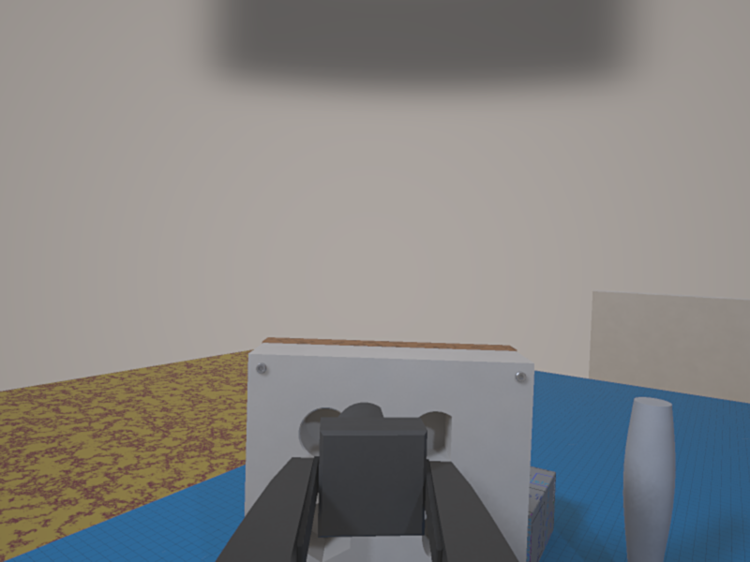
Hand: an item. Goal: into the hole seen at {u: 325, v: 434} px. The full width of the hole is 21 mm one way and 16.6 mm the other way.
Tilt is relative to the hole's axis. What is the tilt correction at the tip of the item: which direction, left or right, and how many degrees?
Right, 4.7°
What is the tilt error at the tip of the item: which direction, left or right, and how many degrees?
Left, 4.7°
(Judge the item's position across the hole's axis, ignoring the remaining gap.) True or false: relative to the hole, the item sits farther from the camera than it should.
False
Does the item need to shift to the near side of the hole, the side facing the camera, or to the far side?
far
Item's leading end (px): (363, 431)
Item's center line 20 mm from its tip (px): (367, 453)
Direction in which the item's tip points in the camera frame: [-0.07, -0.03, 1.00]
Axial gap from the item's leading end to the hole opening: 29.4 mm
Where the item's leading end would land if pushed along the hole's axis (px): (365, 406)
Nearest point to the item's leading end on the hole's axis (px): (317, 463)
